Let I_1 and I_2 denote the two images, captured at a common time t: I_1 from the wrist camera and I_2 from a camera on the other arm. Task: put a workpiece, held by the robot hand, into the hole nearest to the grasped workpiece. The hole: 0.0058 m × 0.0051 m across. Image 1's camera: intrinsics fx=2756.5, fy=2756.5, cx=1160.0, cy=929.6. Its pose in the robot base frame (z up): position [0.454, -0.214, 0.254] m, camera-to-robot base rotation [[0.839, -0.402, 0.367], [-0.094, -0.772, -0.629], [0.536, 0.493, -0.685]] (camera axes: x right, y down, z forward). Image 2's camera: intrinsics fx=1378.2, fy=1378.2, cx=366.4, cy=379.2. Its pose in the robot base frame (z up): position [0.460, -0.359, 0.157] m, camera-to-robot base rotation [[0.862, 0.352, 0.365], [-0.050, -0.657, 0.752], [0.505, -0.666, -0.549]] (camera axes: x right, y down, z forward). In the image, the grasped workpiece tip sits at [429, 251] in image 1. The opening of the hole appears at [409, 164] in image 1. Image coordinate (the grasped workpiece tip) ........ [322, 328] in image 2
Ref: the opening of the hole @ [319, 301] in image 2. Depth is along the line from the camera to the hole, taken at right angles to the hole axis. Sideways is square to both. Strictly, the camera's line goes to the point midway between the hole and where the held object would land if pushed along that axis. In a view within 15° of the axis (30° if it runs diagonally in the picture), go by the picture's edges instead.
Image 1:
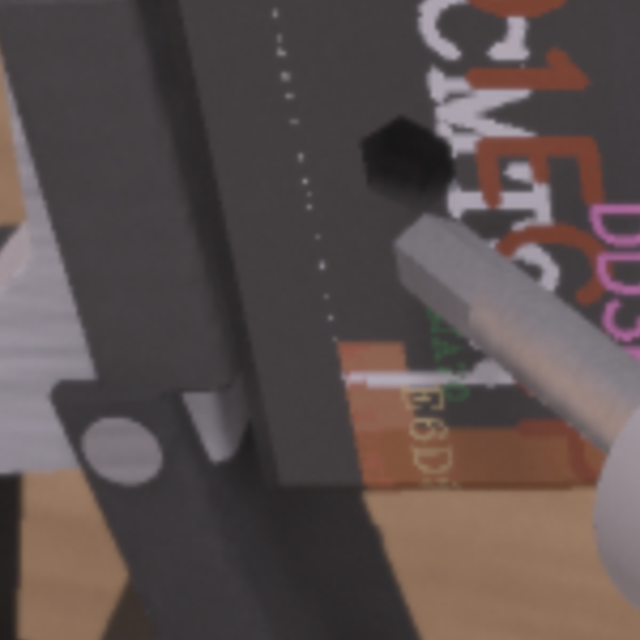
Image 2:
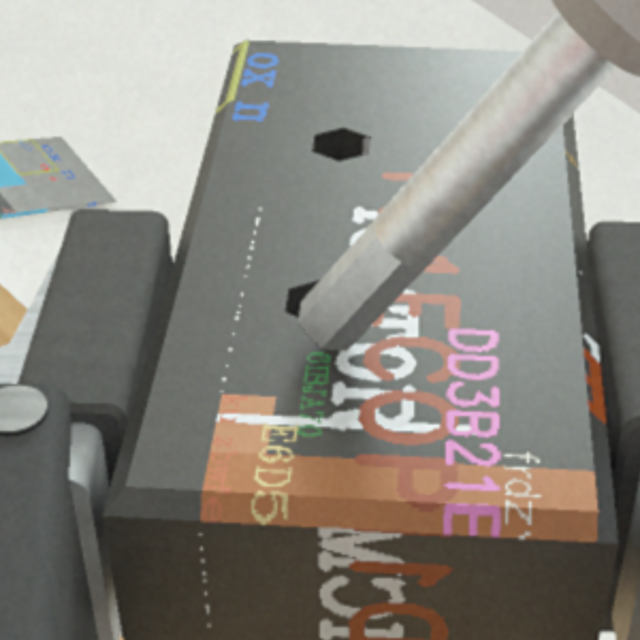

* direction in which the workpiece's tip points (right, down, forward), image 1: [-0.61, -0.51, 0.61]
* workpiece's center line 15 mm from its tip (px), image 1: [552, 351]
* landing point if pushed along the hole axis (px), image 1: [432, 242]
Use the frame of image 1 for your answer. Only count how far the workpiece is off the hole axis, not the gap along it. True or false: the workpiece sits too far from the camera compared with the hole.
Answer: True
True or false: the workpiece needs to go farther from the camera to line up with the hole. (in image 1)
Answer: False
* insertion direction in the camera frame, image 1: [-0.05, -0.63, 0.78]
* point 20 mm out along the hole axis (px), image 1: [346, 325]
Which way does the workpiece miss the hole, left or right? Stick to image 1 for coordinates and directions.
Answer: right
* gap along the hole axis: 1 mm
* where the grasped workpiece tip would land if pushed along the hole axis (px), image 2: [322, 341]
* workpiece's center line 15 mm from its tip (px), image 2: [447, 192]
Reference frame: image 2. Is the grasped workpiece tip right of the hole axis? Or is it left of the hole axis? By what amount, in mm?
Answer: 0 mm
